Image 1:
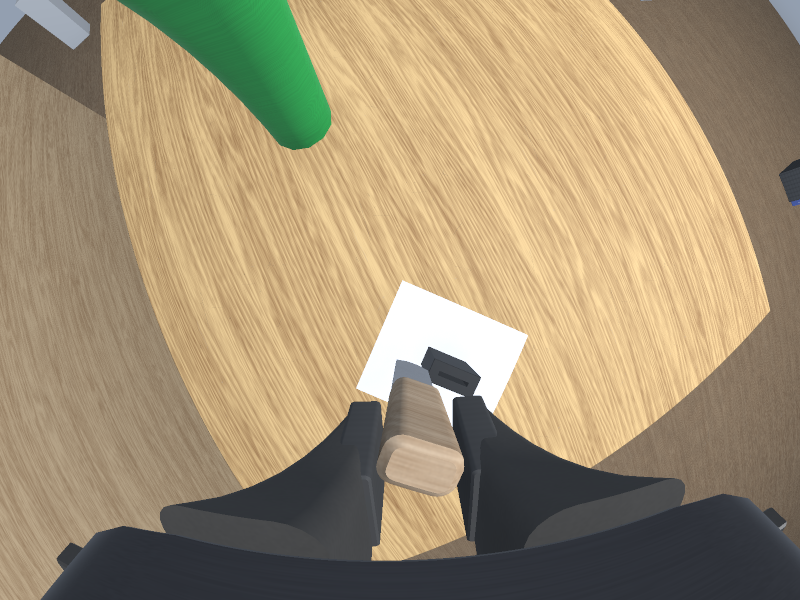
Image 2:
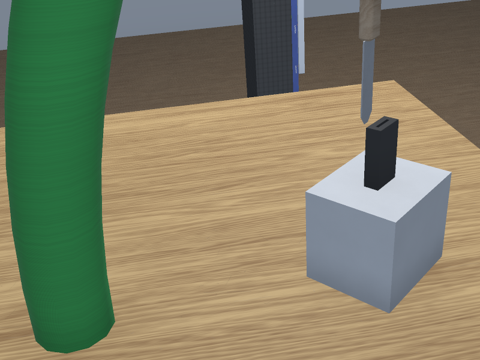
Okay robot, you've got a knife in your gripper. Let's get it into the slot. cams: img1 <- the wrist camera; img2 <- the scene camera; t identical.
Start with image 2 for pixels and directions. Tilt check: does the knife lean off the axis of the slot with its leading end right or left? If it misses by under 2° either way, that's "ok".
ok
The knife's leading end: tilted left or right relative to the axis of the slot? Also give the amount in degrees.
0°
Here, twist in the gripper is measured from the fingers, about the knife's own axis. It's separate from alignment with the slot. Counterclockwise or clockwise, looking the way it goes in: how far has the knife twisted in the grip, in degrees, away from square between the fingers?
clockwise, 23 degrees
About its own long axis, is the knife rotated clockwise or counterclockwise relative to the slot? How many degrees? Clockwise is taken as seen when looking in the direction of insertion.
3° counterclockwise
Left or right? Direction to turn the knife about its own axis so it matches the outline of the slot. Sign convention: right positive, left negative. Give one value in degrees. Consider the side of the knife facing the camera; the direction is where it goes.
-3
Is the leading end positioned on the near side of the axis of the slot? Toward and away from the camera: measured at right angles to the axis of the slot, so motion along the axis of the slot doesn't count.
Yes
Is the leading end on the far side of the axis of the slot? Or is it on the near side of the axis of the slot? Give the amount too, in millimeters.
23.1 mm to the near side
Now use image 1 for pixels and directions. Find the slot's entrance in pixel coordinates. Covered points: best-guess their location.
(453, 379)
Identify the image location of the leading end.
(411, 363)
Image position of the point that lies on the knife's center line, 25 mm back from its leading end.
(412, 372)
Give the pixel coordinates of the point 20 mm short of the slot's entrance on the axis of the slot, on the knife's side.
(458, 387)
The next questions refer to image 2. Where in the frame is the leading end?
(365, 123)
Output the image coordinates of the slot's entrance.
(382, 123)
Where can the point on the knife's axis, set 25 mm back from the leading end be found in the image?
(366, 93)
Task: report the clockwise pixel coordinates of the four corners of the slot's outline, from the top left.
(375, 126), (386, 119), (389, 119), (378, 127)
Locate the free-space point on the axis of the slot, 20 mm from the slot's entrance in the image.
(383, 100)
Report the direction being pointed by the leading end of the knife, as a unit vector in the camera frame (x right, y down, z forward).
[0.06, 0.88, 0.47]
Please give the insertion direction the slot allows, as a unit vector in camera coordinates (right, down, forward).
[0.06, 0.88, 0.47]
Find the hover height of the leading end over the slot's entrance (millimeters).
9.8
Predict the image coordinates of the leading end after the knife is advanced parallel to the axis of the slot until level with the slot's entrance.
(365, 134)
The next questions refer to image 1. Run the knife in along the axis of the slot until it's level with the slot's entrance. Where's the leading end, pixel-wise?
(411, 360)
